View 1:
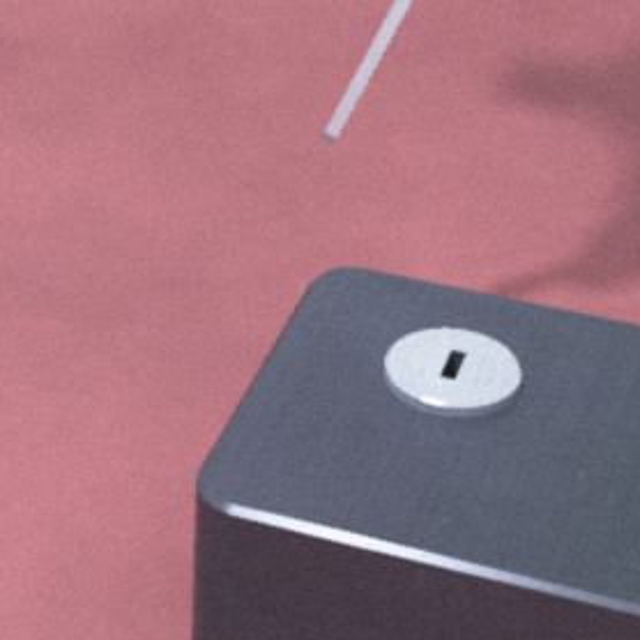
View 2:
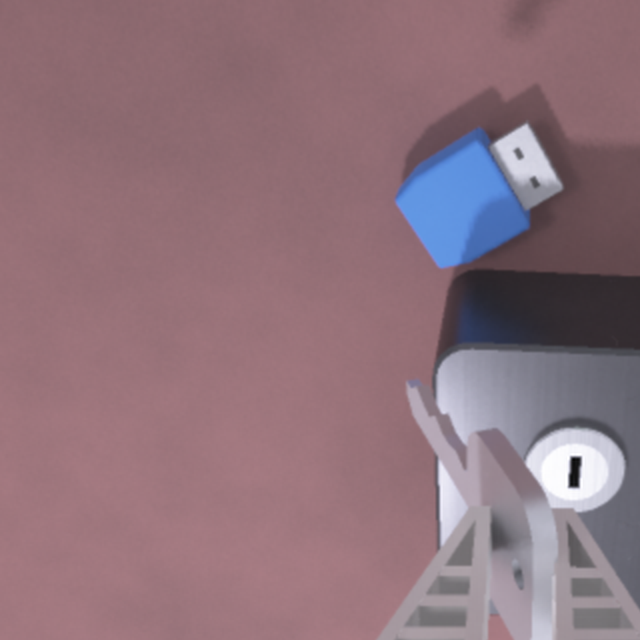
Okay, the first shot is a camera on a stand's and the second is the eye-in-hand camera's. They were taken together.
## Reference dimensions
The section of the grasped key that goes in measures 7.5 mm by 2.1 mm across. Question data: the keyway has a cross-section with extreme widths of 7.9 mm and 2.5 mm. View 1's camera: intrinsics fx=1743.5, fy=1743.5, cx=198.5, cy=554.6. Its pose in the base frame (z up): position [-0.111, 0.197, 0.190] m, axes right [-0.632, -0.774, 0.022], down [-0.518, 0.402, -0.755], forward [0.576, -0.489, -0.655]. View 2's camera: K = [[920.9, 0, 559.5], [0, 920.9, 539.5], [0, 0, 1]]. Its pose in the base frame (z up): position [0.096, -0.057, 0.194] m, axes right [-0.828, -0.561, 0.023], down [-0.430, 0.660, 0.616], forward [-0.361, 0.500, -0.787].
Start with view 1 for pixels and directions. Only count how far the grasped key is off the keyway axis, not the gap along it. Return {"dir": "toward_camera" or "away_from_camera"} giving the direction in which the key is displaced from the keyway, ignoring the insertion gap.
{"dir": "away_from_camera"}
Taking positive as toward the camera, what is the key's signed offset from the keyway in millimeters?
-34 mm
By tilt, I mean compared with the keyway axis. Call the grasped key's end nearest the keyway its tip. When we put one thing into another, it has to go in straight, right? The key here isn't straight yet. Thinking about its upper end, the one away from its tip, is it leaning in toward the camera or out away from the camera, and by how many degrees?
In toward the camera, 3 degrees.
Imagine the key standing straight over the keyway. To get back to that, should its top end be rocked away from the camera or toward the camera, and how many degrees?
Away from the camera, 3 degrees.
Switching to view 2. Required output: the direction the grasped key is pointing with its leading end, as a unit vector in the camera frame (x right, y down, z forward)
[-0.39, -0.56, 0.73]
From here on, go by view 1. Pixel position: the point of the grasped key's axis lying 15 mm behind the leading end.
[370, 63]
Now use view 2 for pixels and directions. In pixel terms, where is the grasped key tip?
[412, 386]
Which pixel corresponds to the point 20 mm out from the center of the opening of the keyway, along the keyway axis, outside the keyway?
[578, 532]
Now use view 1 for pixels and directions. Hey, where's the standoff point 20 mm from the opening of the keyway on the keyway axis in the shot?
[469, 250]
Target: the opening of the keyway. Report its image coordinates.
[453, 364]
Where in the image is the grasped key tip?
[328, 139]
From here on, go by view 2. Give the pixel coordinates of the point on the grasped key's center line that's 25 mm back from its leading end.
[460, 461]
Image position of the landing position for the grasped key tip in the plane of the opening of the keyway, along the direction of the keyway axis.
[422, 337]
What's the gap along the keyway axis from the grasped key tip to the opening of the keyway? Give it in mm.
18 mm
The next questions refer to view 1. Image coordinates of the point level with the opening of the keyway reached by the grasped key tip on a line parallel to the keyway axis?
[321, 237]
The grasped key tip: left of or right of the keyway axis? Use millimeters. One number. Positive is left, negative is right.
23
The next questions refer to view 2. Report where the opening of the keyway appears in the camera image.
[574, 472]
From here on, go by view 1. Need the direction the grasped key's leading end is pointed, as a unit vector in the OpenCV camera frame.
[-0.38, 0.63, 0.68]
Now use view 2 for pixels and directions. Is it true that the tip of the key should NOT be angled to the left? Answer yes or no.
yes
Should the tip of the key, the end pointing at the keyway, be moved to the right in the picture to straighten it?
Yes
